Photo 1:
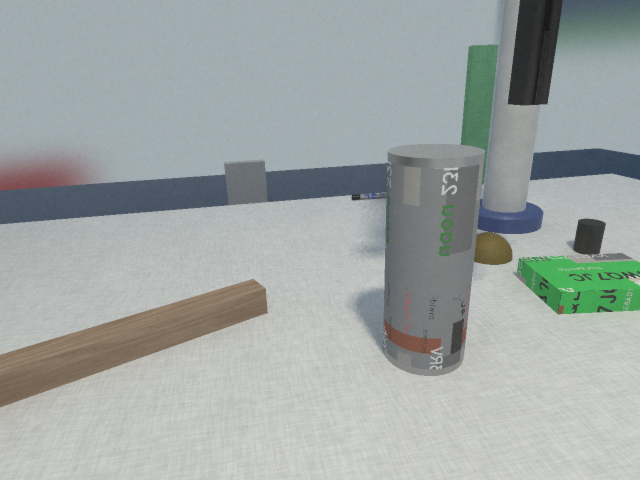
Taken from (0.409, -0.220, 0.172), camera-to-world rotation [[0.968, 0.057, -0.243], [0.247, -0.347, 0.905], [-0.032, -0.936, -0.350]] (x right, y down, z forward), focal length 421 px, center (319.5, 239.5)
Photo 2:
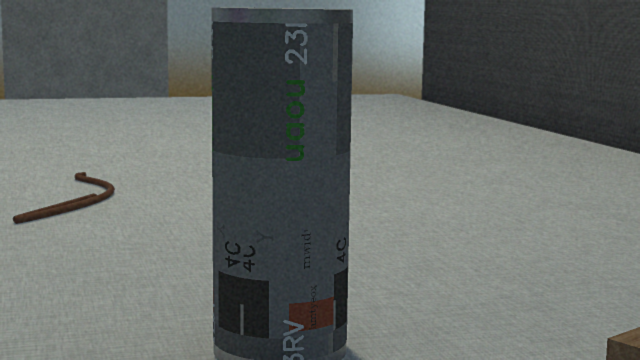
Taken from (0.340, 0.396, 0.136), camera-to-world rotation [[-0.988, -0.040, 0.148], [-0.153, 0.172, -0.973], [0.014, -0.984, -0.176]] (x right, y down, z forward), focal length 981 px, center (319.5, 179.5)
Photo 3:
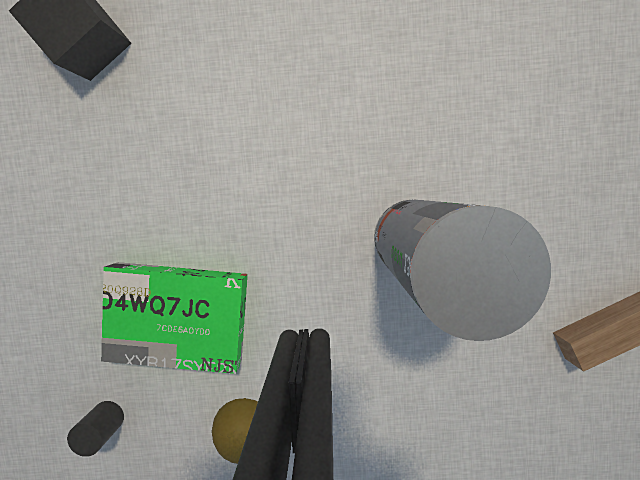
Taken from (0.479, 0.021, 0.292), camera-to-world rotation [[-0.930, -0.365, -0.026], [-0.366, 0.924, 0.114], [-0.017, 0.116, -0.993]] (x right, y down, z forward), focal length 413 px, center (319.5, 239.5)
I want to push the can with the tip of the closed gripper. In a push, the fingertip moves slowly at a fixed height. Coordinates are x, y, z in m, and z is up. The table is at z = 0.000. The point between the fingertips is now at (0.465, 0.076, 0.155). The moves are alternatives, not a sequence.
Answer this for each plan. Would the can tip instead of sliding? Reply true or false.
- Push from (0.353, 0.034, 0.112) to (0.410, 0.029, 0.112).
true
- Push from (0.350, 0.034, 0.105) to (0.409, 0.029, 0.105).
true
